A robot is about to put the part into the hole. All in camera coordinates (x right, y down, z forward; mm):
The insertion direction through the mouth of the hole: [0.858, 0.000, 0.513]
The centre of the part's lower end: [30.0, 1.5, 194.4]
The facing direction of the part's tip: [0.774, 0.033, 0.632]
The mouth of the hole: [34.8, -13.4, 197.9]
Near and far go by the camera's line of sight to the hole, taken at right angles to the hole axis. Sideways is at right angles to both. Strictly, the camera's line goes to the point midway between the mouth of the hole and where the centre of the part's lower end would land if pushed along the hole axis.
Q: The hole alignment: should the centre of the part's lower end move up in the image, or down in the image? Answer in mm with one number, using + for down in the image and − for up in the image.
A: -15

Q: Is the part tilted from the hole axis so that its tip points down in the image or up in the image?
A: Down

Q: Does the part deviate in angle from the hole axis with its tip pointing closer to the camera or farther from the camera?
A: Farther

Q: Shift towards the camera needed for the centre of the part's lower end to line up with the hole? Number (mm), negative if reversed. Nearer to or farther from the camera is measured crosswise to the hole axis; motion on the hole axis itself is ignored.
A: -1
